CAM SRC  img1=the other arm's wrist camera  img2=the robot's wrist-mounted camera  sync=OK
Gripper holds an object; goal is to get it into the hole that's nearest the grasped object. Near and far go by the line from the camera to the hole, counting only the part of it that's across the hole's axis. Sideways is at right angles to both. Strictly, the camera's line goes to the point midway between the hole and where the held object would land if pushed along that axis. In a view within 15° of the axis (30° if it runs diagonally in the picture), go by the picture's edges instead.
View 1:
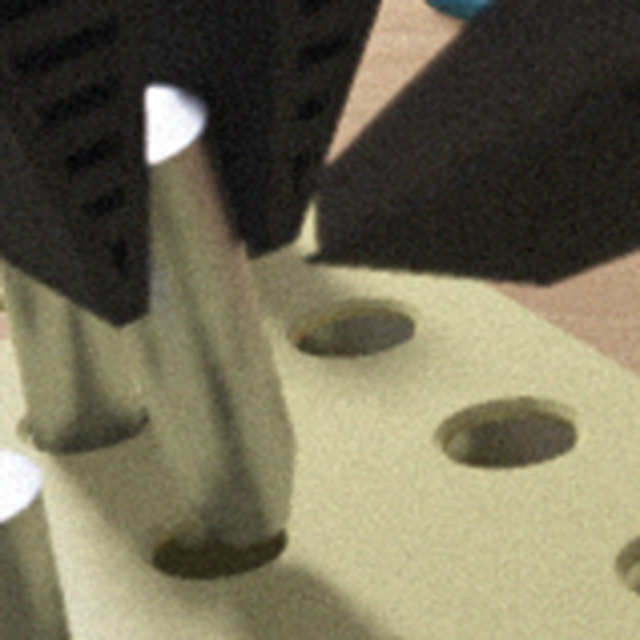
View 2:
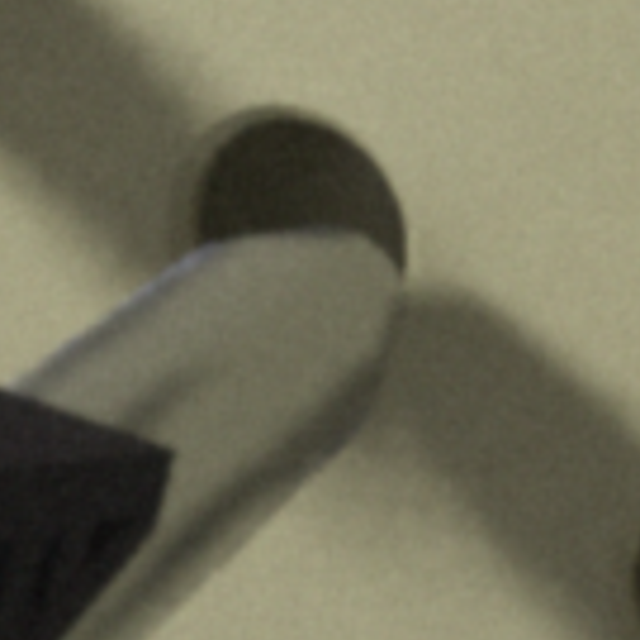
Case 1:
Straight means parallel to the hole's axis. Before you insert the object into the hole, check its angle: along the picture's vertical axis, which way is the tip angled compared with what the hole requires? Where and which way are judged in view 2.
Up

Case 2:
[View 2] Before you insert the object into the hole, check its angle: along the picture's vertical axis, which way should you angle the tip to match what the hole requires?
Down

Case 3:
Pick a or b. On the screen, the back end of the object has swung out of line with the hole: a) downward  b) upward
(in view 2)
a

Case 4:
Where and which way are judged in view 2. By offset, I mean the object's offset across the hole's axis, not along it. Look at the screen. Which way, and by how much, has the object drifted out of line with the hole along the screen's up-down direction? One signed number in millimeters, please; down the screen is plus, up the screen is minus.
+4.2 mm

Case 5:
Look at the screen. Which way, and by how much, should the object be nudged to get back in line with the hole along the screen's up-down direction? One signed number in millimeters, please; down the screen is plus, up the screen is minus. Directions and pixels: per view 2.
-4.2 mm

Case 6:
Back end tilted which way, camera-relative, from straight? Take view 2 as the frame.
Away from the camera.

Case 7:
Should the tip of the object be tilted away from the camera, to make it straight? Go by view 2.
Yes

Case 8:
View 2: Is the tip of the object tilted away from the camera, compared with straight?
No

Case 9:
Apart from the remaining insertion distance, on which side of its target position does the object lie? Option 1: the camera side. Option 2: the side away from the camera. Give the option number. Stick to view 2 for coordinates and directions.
1
